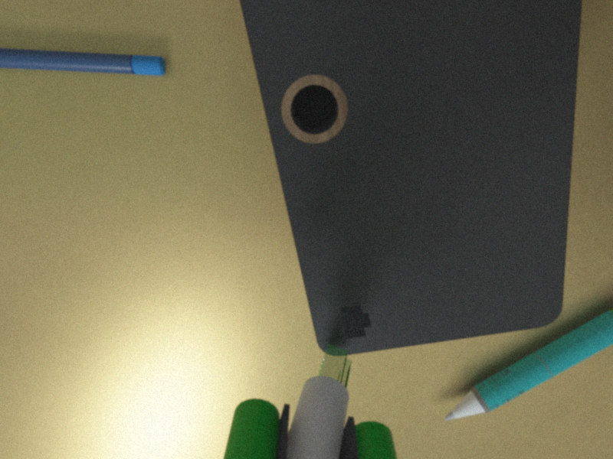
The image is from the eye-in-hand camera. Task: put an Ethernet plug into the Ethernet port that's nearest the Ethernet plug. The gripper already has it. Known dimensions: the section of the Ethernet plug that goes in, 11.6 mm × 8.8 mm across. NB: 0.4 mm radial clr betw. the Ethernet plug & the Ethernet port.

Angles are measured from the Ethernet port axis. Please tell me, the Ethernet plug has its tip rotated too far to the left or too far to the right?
Too far to the right.
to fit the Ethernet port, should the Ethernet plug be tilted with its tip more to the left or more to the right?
left
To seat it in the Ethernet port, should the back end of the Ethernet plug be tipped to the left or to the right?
right
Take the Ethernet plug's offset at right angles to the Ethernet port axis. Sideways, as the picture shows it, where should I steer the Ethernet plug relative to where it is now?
Further right
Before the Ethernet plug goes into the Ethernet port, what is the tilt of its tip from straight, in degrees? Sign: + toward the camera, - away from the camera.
+2°
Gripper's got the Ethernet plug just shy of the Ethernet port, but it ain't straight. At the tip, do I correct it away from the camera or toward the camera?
Away
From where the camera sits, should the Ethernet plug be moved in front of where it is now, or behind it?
in front
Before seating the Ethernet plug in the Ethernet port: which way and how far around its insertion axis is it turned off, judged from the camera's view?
clockwise 25°
